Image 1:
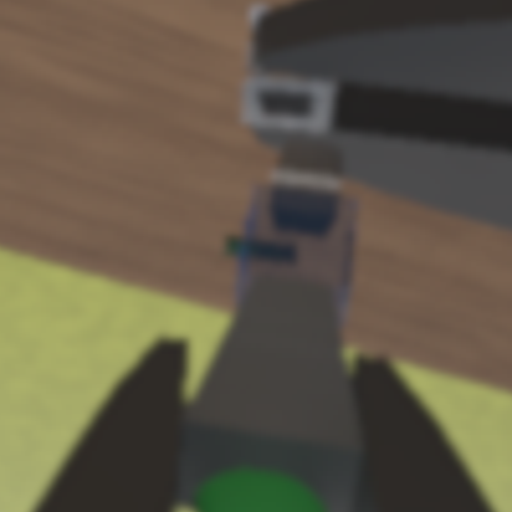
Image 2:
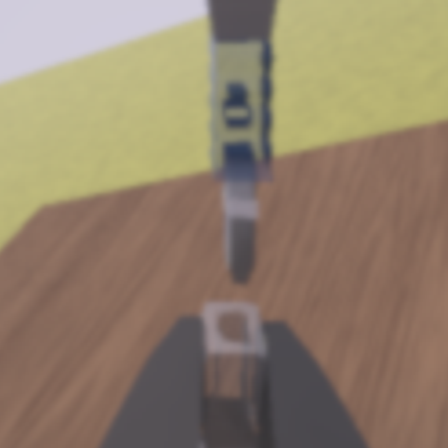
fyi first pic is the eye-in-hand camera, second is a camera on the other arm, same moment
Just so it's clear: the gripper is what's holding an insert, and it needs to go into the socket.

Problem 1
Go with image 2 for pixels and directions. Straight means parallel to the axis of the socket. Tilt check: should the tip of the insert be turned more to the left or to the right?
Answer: left
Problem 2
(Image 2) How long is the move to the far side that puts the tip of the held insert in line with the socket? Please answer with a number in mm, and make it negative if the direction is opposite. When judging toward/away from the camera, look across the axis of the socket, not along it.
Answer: 5
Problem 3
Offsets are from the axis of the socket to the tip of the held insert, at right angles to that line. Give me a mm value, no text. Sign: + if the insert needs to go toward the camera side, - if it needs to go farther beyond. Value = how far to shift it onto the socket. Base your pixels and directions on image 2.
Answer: -5
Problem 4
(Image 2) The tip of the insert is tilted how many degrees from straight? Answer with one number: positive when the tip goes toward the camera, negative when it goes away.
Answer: +4°
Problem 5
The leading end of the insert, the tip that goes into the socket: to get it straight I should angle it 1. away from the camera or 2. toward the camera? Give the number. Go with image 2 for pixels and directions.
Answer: 1
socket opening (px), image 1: [287, 104]
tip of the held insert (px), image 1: [313, 142]
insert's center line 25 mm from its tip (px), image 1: [300, 231]
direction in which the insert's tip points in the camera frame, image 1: [0.19, -0.54, 0.82]
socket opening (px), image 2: [233, 325]
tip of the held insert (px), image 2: [239, 278]
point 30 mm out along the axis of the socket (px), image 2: [243, 170]
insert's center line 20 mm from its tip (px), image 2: [239, 165]
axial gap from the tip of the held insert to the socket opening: 12 mm
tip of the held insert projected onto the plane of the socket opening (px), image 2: [235, 340]
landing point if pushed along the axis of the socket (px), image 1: [313, 107]
